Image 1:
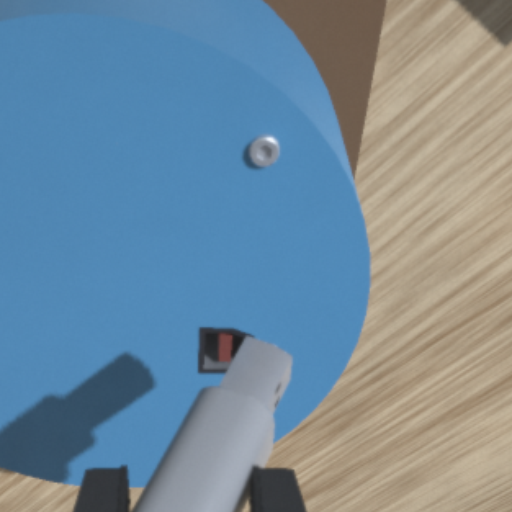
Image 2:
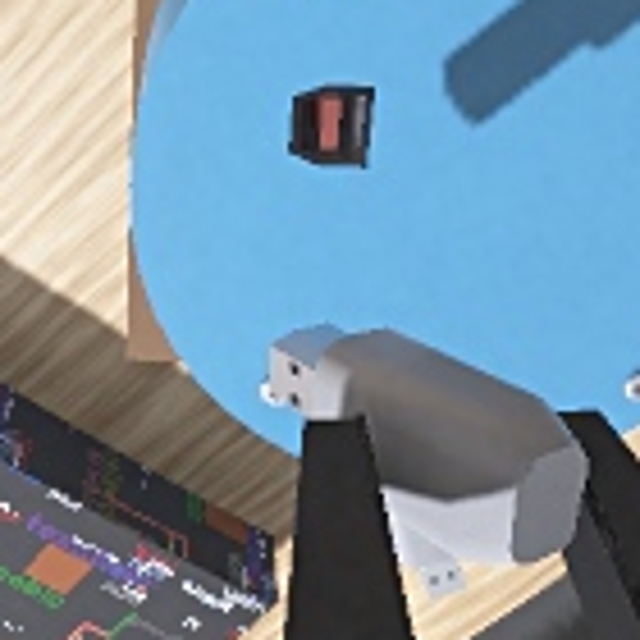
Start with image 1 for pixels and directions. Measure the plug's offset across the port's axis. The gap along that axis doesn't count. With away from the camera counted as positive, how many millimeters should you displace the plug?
17.8 mm

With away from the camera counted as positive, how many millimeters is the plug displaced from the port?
-17.8 mm

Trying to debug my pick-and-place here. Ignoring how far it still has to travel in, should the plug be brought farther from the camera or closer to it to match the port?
Farther

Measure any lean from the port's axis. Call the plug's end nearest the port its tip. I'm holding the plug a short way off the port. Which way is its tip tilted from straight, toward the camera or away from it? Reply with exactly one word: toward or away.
toward

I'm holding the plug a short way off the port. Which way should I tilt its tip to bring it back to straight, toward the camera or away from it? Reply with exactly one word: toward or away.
away

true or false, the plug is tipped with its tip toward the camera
true

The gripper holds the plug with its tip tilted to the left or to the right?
The tip is tilted to the right.

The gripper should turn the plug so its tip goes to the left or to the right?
So the tip goes to the left.

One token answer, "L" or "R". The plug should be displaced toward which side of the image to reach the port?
L
